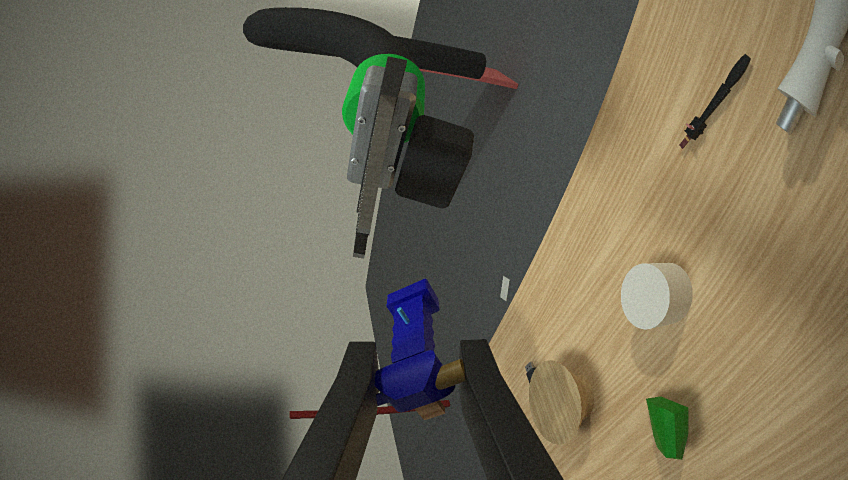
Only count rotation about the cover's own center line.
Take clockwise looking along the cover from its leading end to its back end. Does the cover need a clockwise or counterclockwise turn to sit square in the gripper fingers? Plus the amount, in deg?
counterclockwise, 26 degrees

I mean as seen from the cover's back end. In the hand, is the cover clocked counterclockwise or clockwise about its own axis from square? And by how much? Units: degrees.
counterclockwise, 26 degrees

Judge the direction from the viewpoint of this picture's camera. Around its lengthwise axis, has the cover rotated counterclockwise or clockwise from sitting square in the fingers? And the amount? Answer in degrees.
counterclockwise, 26 degrees
